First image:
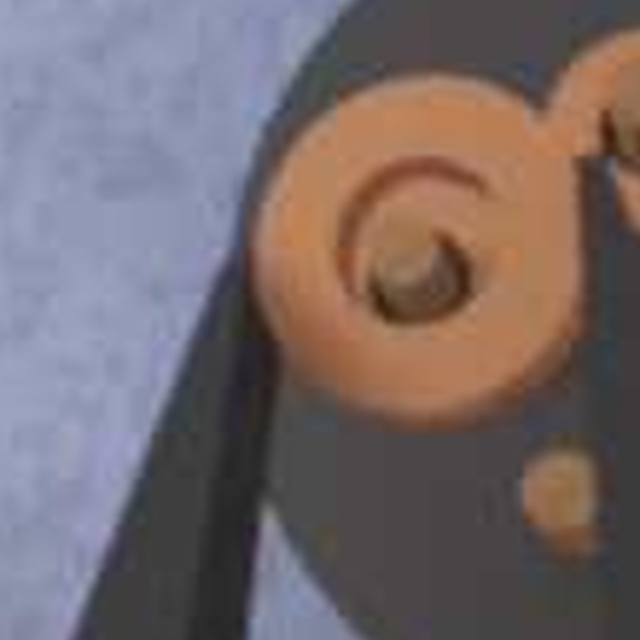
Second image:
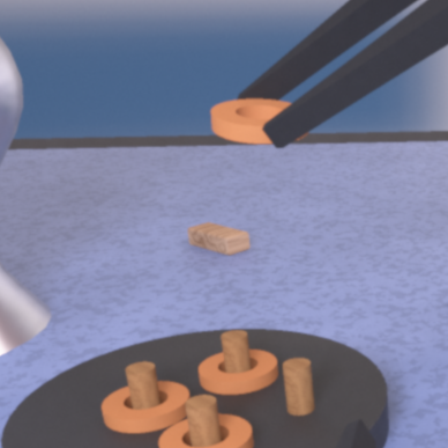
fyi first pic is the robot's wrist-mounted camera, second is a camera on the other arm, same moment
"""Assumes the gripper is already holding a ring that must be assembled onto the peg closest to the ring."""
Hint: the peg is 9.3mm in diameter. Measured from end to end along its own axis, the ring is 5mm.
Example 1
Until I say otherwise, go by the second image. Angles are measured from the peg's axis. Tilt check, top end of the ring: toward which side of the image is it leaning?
Right

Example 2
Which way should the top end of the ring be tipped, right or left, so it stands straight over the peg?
It should be tipped left.

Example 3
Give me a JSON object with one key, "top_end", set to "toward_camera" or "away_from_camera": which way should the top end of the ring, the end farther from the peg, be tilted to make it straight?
{"top_end": "away_from_camera"}

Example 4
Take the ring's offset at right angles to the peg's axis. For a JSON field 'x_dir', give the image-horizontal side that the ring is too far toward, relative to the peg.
left
